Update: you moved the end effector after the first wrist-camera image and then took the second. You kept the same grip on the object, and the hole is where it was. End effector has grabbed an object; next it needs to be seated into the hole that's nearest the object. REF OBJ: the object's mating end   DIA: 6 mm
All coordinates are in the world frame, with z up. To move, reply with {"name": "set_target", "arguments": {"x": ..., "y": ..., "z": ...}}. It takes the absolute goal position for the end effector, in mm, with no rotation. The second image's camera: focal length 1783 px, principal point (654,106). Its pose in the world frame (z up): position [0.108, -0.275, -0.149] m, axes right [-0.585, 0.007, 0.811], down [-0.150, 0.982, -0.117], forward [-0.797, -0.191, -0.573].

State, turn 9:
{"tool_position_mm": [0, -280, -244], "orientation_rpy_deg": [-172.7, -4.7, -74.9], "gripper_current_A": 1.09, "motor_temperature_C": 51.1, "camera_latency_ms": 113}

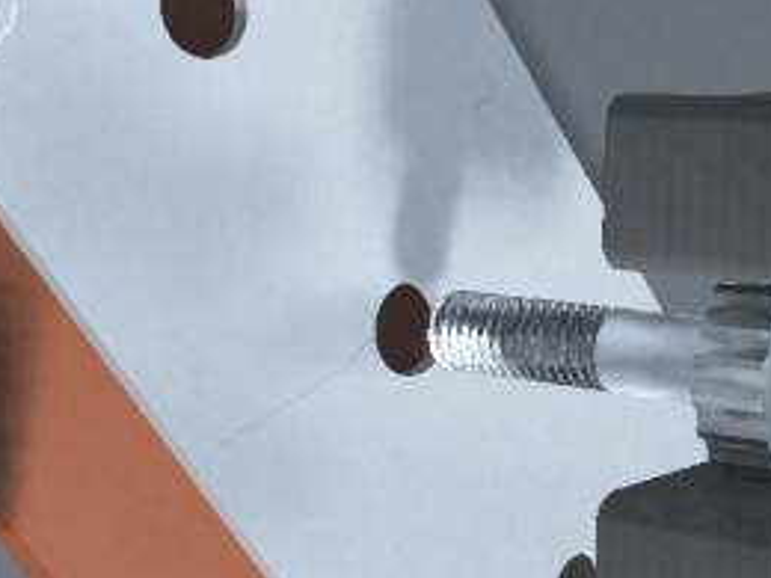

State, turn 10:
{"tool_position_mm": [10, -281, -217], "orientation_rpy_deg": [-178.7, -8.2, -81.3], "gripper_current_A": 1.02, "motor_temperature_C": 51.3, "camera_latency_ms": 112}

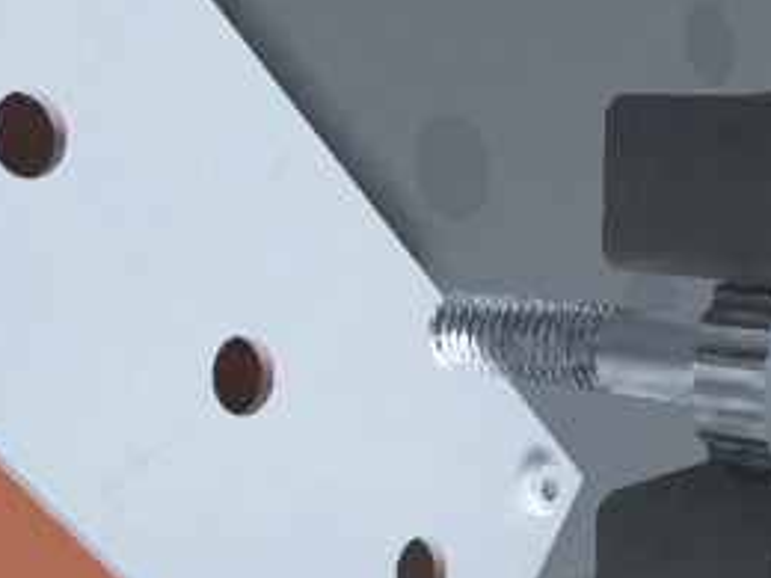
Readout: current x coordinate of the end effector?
10 mm
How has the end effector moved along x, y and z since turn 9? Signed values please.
[10, -1, 27]
